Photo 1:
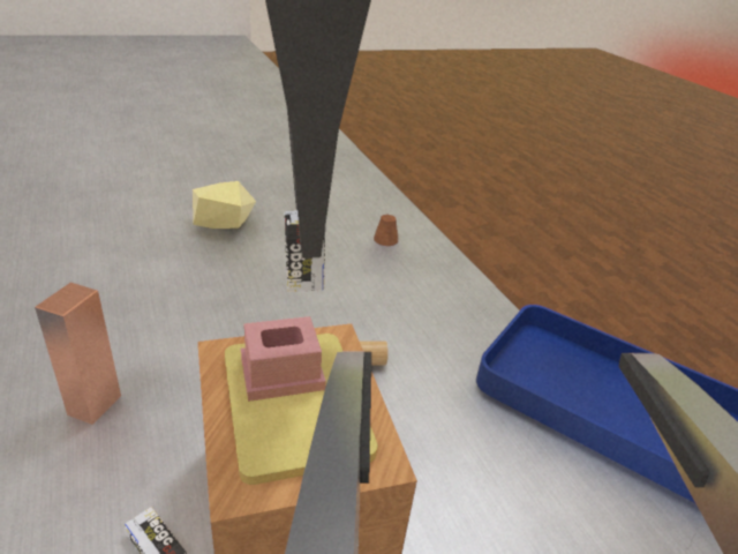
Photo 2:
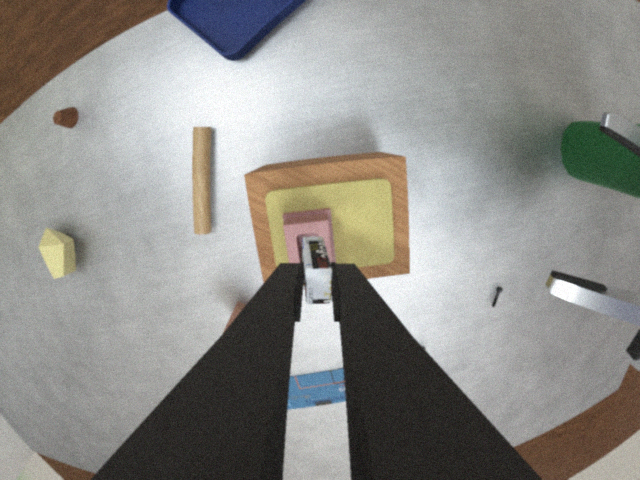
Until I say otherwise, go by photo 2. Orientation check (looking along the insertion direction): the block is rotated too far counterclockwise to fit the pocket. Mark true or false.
False

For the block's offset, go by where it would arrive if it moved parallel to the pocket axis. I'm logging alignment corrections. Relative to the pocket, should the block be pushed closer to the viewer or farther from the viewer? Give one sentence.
It should be pushed farther from the viewer.

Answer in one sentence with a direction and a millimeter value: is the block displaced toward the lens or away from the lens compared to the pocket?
It is displaced 9.7 mm toward the lens.

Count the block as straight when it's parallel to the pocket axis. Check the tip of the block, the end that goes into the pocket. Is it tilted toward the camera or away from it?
Toward the camera

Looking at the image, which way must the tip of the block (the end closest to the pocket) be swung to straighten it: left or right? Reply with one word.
right

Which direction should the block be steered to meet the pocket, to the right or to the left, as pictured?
It should be steered to the left.
